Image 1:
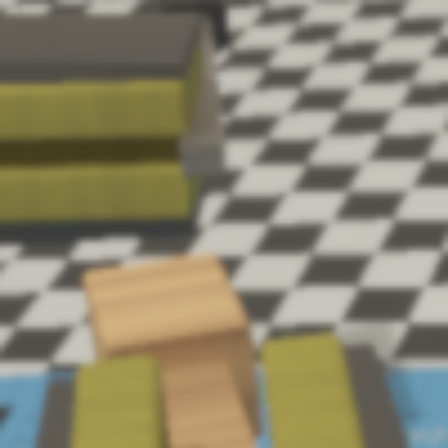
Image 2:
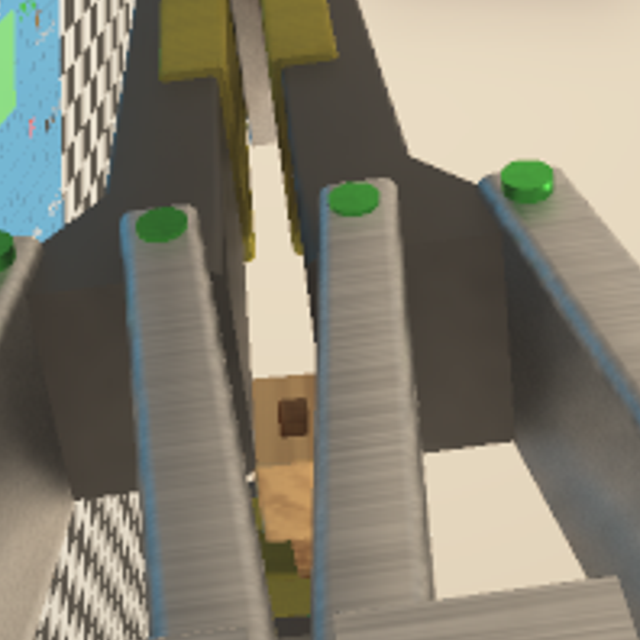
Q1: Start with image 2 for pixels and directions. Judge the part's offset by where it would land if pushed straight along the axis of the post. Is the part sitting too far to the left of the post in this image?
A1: Yes
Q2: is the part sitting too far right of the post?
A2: no
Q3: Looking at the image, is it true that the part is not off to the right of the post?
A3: Yes
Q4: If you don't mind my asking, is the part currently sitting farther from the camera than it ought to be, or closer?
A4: closer
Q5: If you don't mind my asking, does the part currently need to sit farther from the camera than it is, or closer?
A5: farther
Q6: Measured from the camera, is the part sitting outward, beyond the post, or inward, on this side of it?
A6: Inward
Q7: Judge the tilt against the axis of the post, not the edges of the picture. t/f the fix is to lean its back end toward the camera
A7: true
